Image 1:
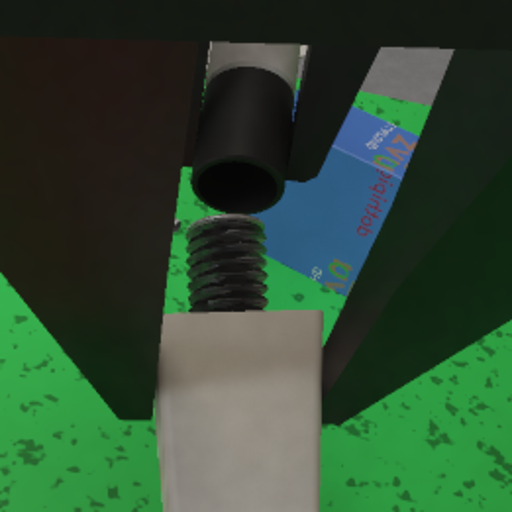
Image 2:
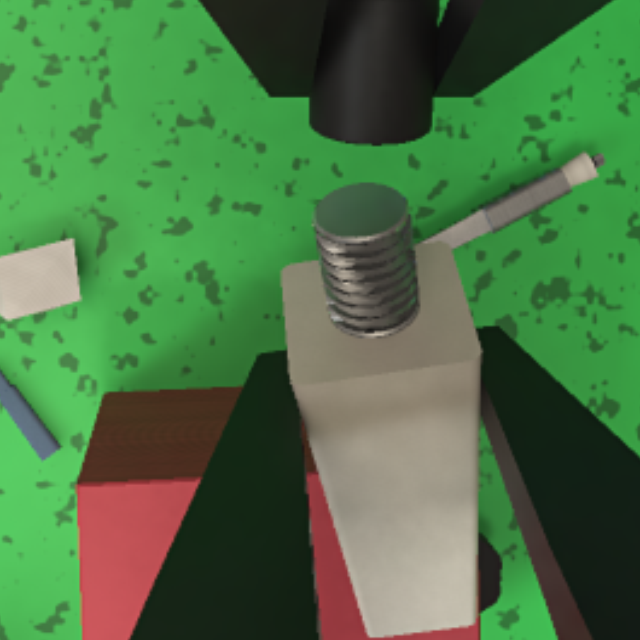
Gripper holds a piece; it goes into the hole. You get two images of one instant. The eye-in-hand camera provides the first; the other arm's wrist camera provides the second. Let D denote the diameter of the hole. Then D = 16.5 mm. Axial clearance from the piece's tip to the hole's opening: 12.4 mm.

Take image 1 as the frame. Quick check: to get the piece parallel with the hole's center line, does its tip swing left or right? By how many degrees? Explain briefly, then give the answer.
Tip at (225, 227)
50 mm back along its center line: (235, 482)
If it were straight, that would be at (193, 467)
The difference has a component of 45.1 px right
At about 5.44 px/mm, that's 45.1 / 5.44 = 8.3 mm
Its back end leans asin(8.3 / 50) = 10° that way, so its tip points left
Final answer: 10° right

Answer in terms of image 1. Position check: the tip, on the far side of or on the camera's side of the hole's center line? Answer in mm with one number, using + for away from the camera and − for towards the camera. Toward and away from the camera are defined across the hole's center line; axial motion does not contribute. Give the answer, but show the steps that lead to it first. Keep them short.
Image 1: tip at (225, 227), hole at (237, 187)
Image 2: tip at (360, 209), hole at (369, 126)
Let g be the gap along the axis, d the offset away from image 1's camera, and s the offset to the right in image 1
s ≈ -1.3 mm
In image 1 it looks 7.5 mm out along the axis: 0.8 g + 0.6 d = 7.5
In image 2 it looks 13.1 mm out along the axis: 0.95 g - 0.3 d - 0.03 s = 13.1
Solving: g = 12.5 mm, d = -4.1 mm
Final answer: -4.1

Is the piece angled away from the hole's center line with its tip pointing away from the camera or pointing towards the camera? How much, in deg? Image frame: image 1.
14° towards

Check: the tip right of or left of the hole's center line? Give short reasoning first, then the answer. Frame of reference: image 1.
Tip at (225, 227), hole at (237, 187)
Gap along the axis ≈ 12.4 mm
Pushed straight in, it lands at (232, 174)
Its miss has a component of 6.6 px left
Scale that way ≈ 4.95 px/mm
Offset = 6.6 / 4.95 = 1.3 mm
Final answer: left

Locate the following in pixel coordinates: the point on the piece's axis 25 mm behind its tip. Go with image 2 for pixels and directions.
(376, 326)

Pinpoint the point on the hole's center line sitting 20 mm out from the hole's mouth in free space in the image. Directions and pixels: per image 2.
(364, 242)

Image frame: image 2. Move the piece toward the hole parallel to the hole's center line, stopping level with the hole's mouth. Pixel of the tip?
(363, 134)
